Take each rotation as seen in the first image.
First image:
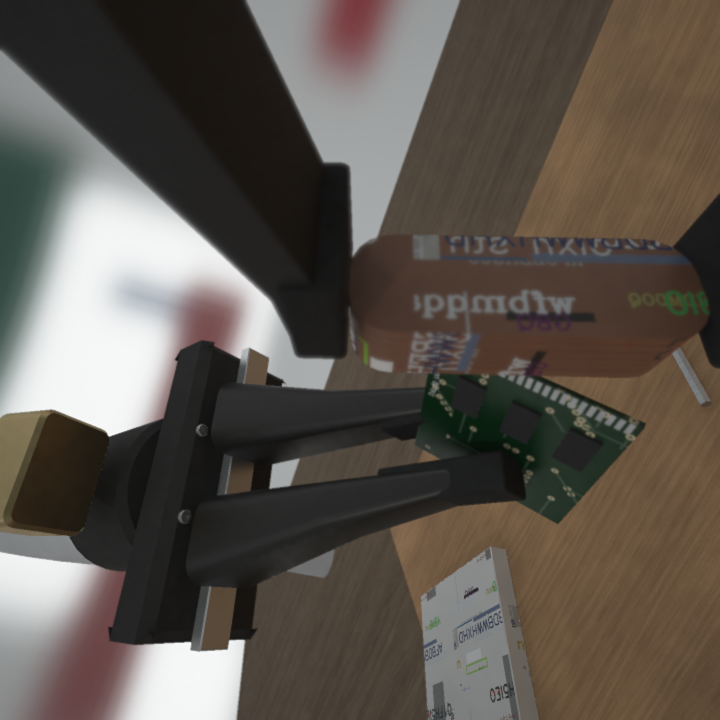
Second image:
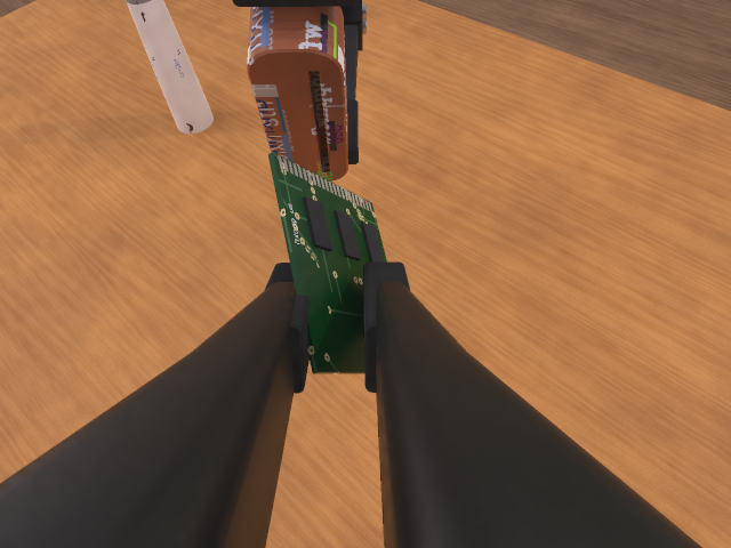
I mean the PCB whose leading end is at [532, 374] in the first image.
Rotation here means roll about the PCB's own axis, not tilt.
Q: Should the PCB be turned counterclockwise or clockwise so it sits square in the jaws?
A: Counterclockwise

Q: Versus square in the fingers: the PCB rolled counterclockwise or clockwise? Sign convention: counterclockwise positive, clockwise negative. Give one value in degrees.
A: -31
